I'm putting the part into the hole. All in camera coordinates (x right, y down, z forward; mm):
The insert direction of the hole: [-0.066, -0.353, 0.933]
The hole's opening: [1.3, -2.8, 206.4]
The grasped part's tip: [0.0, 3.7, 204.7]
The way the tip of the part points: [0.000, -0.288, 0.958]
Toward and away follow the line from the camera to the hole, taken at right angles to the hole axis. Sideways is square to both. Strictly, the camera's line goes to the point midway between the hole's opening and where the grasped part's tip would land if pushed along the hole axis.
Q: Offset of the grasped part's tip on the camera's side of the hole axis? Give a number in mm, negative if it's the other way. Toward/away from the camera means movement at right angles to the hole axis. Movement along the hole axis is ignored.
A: -5.1
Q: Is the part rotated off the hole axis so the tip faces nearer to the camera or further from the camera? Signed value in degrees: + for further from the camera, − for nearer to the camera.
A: 4.6
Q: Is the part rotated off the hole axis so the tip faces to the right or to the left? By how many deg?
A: 3.0° right
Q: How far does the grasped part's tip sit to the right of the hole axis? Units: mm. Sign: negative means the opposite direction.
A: -2.5
